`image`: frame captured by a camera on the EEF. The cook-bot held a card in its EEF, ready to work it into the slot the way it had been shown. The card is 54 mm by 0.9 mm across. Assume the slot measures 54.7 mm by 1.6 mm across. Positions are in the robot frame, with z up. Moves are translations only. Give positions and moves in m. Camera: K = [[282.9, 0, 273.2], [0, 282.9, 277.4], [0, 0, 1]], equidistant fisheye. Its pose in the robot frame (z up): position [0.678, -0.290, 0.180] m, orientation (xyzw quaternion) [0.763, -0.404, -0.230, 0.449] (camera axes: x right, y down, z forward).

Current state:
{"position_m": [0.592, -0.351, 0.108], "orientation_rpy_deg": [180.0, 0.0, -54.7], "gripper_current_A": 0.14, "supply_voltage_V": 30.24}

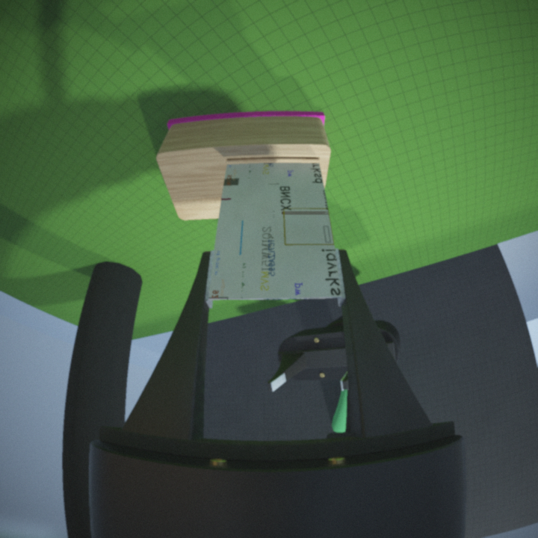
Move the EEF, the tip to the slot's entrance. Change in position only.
[0.000, 0.000, -0.005]
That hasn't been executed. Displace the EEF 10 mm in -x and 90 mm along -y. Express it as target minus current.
[-0.010, -0.090, 0.000]
